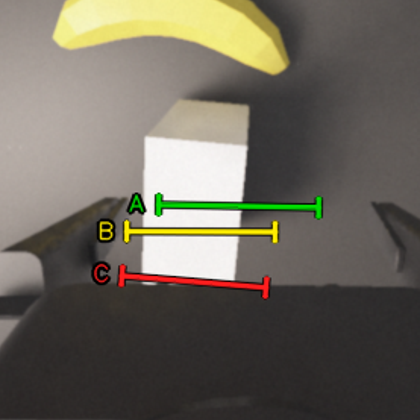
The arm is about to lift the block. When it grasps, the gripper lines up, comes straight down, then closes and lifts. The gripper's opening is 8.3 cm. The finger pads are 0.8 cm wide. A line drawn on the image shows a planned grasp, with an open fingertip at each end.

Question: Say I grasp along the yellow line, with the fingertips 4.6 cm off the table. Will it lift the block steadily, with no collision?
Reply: Yes
